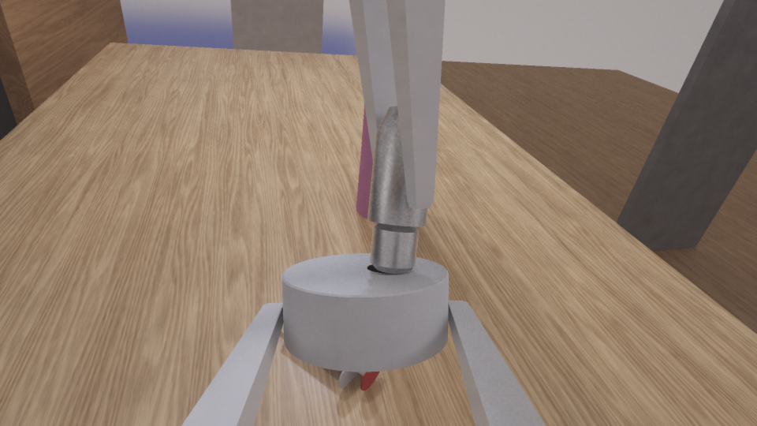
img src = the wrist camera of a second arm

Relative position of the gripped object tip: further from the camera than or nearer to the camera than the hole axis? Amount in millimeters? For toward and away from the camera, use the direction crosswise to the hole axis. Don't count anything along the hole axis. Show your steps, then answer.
Leading end at [391, 269], hole at [389, 267]
Gap along the axis ≈ 0.7 mm
Pushed straight in, it lands at [391, 271]
Its miss has a component of 4.1 px nearer to the camera
Scale that way ≈ 0.85 px/mm
Offset = 4.1 / 0.85 = 4.8 mm
=> 4.8 mm nearer

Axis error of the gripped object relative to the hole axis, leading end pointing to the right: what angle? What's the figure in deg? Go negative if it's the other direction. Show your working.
Leading end at [391, 269]
30 mm back along its center line: [402, 165]
If it were straight, that would be at [391, 165]
The difference has a component of 11.4 px to the right
At about 3.56 px/mm, that's 11.4 / 3.56 = 3.2 mm
Its rear end leans asin(3.2 / 30) = 6° that way, so its leading end points to the left
=> -6
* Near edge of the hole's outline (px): [389, 273]
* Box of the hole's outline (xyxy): [367, 262, 412, 273]
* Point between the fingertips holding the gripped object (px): [403, 204]
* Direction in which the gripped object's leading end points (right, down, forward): [-0.10, 0.99, 0.10]
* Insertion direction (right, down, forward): [0.01, 0.99, 0.12]
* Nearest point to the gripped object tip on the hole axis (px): [389, 265]
